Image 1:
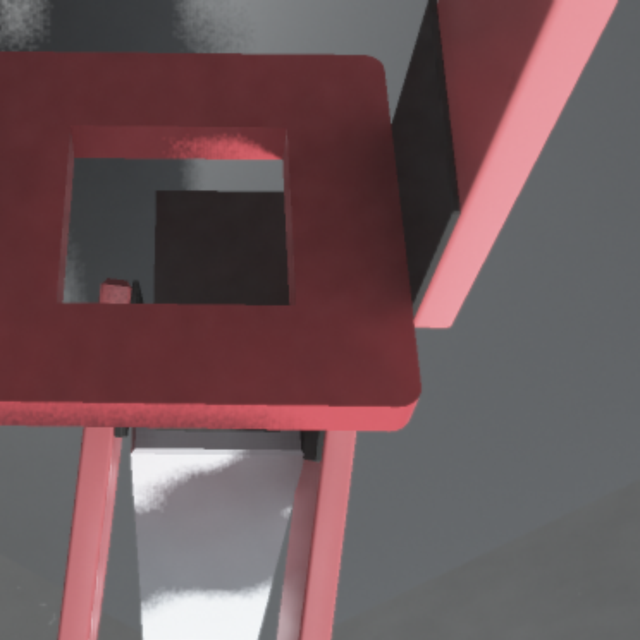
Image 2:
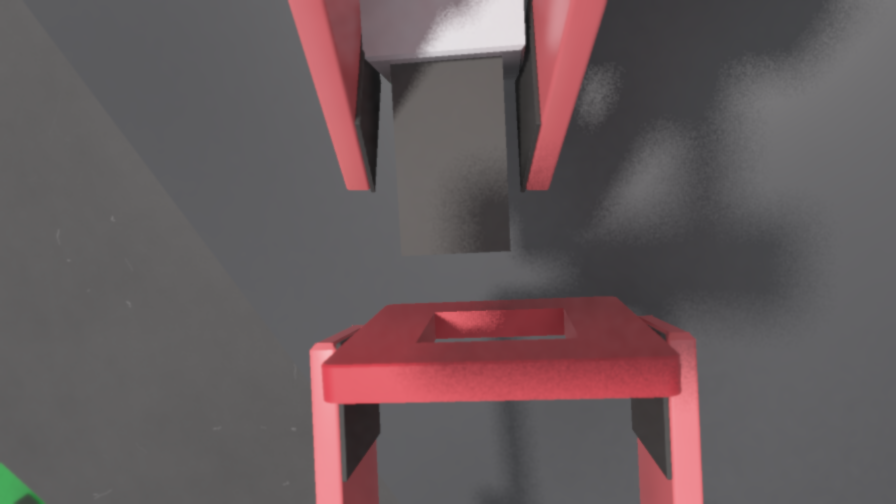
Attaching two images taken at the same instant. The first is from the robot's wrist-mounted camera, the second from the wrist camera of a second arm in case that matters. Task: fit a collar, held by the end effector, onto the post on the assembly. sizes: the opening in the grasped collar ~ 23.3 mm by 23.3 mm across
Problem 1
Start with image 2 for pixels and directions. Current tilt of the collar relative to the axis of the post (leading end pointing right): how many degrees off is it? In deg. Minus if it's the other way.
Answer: 0.0
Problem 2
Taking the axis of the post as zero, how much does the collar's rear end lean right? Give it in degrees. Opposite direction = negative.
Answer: 0.0
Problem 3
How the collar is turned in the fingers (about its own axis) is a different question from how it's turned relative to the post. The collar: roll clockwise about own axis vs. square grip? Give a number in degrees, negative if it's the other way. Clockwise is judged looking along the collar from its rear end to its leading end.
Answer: 0.0
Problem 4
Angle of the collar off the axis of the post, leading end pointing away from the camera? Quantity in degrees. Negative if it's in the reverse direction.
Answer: 0.0
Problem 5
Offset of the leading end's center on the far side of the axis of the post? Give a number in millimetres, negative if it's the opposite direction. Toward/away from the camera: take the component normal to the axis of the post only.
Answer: -8.8
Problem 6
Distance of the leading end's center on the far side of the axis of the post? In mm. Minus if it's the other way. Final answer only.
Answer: -8.8
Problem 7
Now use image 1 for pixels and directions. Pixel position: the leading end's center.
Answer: (177, 241)
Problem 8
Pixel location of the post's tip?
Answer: (228, 247)
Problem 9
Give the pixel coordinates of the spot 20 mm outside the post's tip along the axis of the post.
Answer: (238, 125)
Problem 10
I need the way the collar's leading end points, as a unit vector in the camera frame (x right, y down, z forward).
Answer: [0.01, 0.47, 0.88]
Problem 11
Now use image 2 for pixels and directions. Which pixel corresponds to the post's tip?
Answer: (459, 249)
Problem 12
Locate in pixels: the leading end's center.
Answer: (497, 323)
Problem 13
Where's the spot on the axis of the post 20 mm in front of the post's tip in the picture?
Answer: (465, 360)
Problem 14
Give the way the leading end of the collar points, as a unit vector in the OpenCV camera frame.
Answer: [-0.05, -1.00, -0.08]
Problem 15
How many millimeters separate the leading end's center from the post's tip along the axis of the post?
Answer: 11.7 mm
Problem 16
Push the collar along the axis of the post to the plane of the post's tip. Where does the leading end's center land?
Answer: (494, 251)
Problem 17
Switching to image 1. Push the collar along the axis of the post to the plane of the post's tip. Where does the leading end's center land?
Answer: (176, 304)
